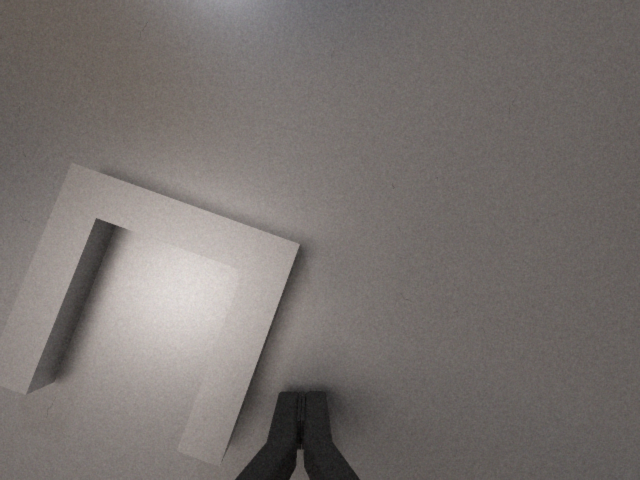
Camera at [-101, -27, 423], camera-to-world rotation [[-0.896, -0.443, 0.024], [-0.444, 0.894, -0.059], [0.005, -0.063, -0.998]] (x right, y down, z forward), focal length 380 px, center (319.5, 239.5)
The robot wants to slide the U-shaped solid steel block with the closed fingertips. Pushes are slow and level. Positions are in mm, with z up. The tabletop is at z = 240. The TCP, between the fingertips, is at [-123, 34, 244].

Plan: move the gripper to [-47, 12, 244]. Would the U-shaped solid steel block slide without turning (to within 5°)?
Yes
